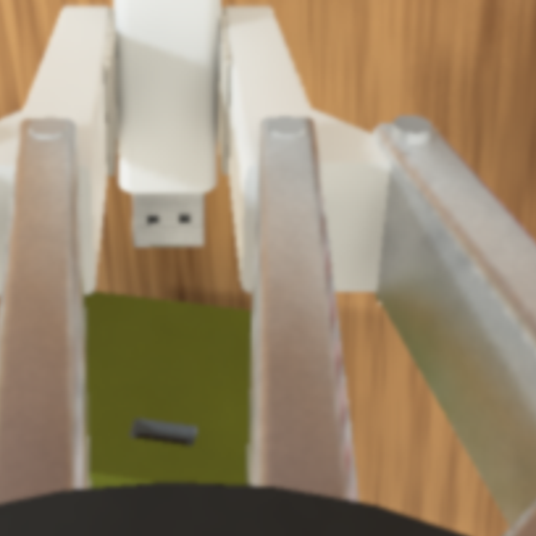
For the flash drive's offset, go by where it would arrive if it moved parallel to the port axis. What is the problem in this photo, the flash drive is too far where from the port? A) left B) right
B
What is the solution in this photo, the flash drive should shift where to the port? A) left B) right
A
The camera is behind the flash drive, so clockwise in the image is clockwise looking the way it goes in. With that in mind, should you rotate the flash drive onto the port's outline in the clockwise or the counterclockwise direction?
Rotate it in the clockwise direction.
